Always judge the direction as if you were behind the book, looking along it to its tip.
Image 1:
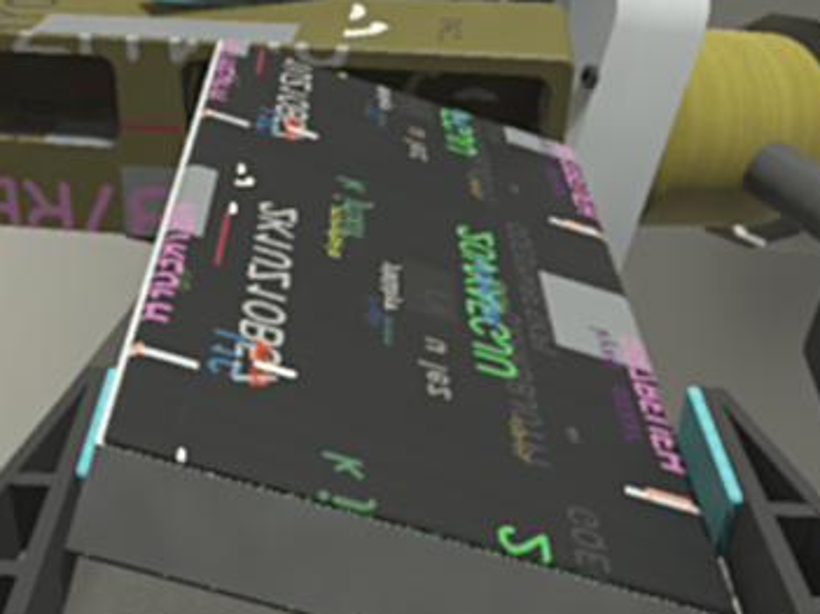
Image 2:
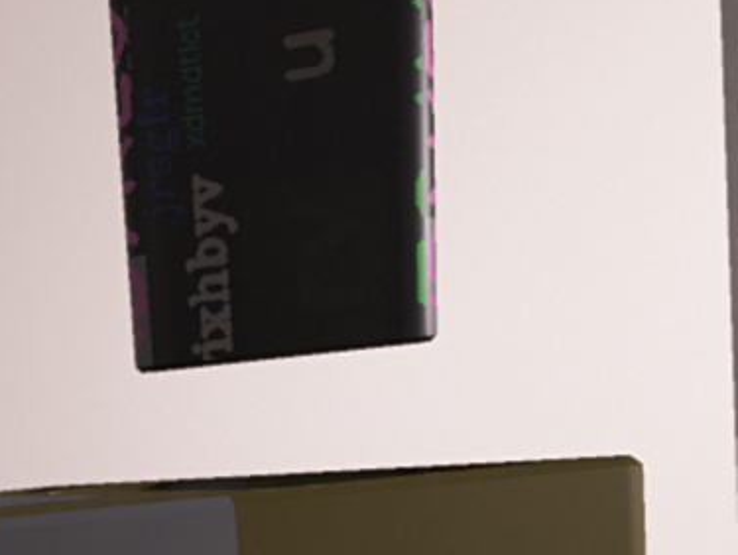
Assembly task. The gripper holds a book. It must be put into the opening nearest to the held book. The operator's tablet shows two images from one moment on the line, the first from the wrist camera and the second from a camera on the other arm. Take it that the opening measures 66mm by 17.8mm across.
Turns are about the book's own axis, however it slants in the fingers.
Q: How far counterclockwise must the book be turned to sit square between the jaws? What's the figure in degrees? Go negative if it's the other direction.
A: 18
